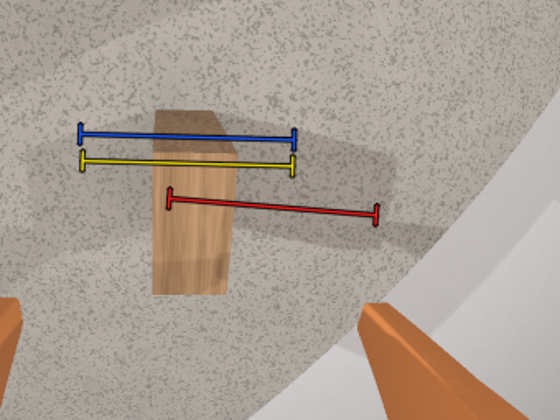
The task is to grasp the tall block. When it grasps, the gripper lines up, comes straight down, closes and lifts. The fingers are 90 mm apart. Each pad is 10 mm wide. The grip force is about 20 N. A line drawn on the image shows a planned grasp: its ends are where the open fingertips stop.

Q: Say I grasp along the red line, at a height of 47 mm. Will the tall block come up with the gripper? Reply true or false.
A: false
